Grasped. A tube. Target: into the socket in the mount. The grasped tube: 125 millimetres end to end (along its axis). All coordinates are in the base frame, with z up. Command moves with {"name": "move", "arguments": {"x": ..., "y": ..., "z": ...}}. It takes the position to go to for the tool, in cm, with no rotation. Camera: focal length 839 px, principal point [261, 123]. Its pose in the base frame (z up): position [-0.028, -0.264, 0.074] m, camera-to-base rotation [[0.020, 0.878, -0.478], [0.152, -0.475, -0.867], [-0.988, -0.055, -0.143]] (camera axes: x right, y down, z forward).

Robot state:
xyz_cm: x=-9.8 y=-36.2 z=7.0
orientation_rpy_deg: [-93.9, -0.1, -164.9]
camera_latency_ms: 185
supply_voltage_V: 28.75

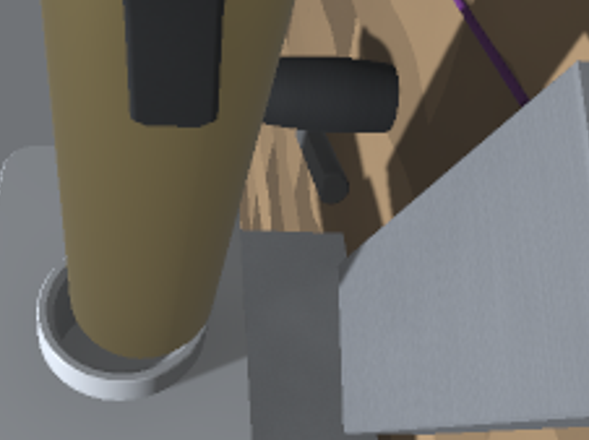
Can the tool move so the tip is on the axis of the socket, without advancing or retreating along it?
{"name": "move", "arguments": {"x": -10.1, "y": -36.3, "z": 7.4}}
